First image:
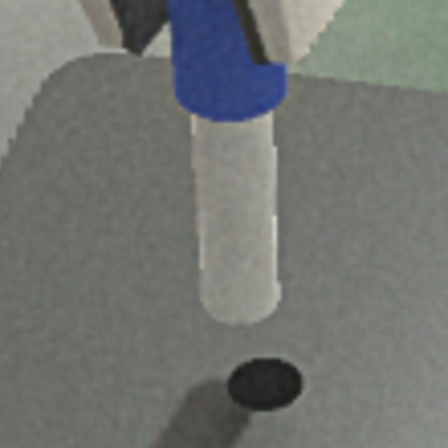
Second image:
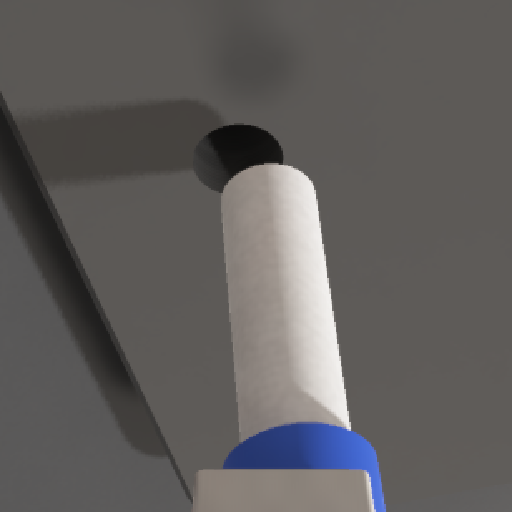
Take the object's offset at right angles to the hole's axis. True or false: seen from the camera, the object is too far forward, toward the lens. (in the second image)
True

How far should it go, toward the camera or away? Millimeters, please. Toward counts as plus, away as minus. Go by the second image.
-3 mm

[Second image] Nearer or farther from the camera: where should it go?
farther

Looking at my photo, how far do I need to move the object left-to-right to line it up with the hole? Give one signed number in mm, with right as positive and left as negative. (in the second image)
-2 mm
